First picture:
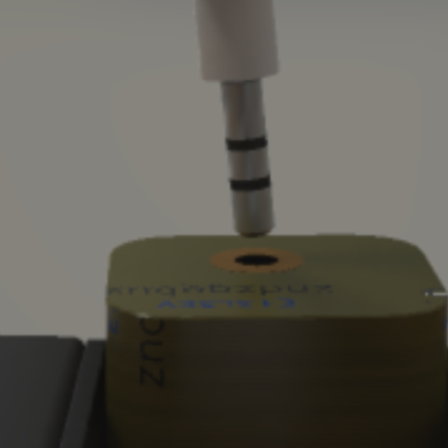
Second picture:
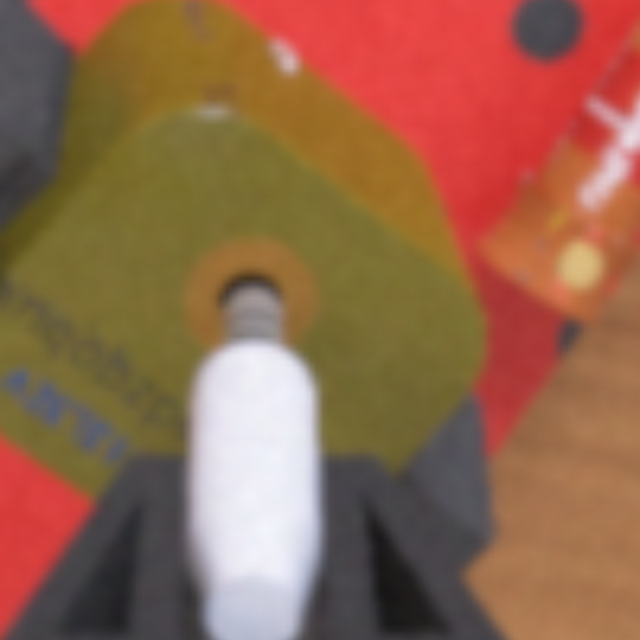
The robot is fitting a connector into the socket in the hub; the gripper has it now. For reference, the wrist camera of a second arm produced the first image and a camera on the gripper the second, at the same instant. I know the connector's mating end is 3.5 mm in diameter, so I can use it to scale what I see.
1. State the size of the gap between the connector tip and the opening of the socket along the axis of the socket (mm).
2.3 mm

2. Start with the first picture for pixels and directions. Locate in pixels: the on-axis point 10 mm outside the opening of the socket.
(257, 146)

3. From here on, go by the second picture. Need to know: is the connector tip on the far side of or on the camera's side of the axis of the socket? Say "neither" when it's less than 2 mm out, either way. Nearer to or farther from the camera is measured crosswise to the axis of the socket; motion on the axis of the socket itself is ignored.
neither

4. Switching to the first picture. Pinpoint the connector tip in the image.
(255, 233)

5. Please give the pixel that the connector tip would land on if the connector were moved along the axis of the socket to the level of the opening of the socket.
(254, 260)

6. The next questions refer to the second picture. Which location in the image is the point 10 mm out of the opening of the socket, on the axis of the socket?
(264, 369)

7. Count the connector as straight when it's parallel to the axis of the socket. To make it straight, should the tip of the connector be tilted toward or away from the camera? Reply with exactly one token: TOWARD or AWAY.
TOWARD

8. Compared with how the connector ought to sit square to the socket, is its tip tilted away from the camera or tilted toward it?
Away from the camera

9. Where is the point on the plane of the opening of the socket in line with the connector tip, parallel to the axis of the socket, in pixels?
(250, 297)

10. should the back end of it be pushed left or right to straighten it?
right

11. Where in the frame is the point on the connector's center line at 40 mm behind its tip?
(253, 603)

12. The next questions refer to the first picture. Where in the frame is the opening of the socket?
(256, 260)

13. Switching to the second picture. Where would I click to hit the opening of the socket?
(250, 300)

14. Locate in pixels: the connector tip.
(253, 312)

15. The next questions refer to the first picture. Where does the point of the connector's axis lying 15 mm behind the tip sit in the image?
(239, 62)
